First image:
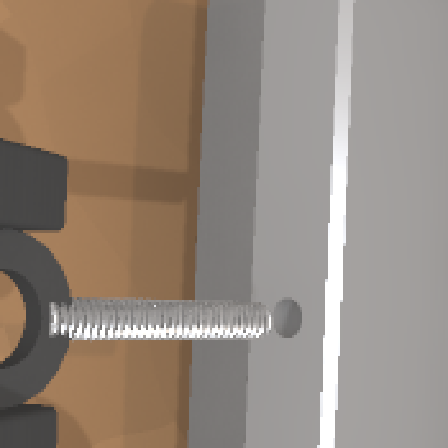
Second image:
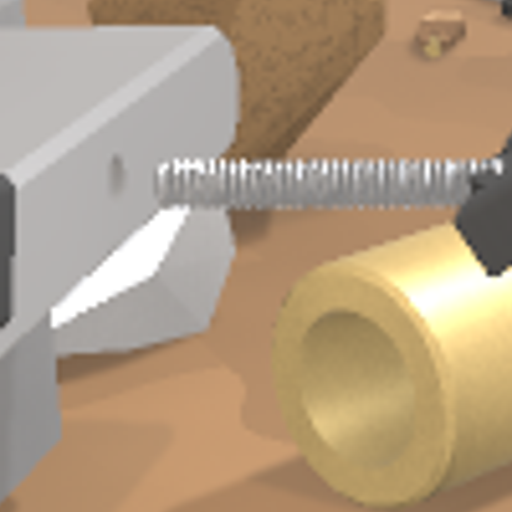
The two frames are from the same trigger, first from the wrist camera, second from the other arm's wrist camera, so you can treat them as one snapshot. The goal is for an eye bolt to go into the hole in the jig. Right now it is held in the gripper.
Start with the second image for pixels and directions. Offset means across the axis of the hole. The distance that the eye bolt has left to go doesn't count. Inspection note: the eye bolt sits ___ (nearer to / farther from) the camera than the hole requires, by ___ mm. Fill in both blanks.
Farther from, 0.6 mm
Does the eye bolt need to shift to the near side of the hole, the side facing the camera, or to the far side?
near
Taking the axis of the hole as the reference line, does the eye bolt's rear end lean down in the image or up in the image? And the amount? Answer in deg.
0°
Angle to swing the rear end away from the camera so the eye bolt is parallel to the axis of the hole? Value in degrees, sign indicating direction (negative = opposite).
0
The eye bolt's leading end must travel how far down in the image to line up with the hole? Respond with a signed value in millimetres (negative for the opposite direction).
-0.4
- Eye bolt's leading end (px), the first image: [259, 321]
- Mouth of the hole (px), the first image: [287, 318]
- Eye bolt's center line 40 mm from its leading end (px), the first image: [1, 318]
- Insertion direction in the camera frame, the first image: [0.68, -0.02, 0.74]
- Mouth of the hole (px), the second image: [117, 181]
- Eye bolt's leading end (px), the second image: [162, 185]
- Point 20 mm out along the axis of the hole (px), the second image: [310, 180]
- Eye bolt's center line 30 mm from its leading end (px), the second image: [456, 183]
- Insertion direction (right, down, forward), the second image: [-0.98, 0.01, 0.18]
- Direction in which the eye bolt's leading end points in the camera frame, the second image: [-0.98, 0.01, 0.18]
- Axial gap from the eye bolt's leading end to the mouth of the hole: 4.6 mm
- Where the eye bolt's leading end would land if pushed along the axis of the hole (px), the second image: [118, 185]
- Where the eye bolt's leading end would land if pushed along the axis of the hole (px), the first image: [283, 321]
